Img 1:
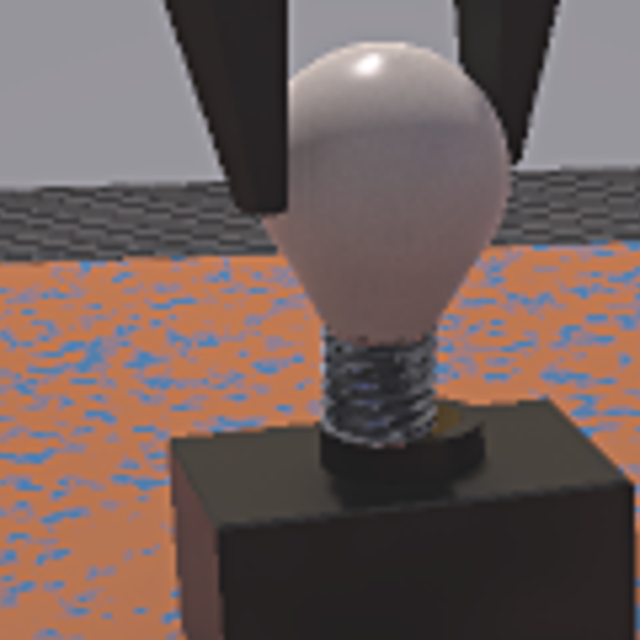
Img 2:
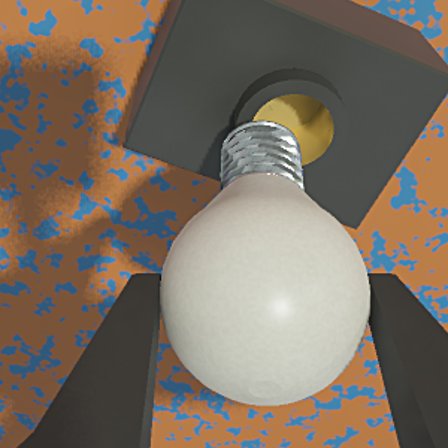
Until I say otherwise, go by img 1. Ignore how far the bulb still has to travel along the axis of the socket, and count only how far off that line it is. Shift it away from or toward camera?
Away
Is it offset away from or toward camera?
Toward
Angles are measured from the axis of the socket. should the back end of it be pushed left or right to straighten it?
left
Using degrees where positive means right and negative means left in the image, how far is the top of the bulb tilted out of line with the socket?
3°
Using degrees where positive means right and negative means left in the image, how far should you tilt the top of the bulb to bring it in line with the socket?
-3°
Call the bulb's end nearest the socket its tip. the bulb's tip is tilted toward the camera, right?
no
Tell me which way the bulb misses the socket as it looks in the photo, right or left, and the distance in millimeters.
Left, 3 millimeters
